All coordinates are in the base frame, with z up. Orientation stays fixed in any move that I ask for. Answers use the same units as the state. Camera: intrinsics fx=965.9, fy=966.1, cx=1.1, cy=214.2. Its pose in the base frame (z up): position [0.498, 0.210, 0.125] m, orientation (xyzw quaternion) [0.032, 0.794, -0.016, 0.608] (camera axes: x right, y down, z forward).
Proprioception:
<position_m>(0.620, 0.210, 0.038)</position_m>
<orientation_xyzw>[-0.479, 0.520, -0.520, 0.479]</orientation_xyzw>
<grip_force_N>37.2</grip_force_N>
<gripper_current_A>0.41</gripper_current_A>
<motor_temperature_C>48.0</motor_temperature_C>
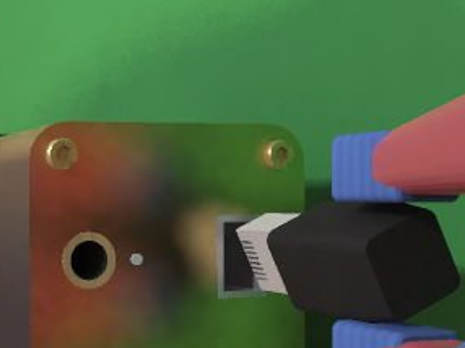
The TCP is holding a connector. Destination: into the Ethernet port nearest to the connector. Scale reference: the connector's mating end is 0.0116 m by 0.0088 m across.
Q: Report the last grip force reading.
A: 37.2 N
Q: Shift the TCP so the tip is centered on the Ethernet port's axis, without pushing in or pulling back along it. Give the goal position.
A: (0.620, 0.211, 0.041)
